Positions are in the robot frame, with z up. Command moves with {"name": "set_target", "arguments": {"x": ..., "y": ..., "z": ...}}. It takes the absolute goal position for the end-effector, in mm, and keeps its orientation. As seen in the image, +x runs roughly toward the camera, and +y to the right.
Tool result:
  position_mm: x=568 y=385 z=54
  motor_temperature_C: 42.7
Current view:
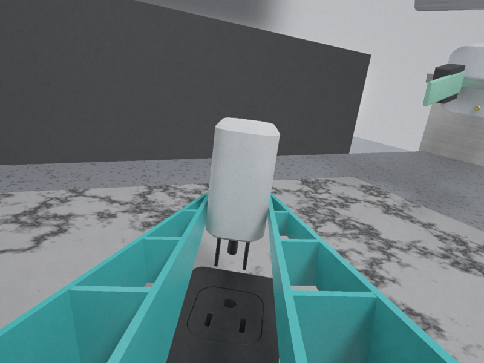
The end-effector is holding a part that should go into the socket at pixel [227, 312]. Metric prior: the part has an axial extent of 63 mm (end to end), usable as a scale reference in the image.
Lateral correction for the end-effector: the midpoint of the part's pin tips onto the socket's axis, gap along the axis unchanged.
{"name": "set_target", "arguments": {"x": 598, "y": 389, "z": 54}}
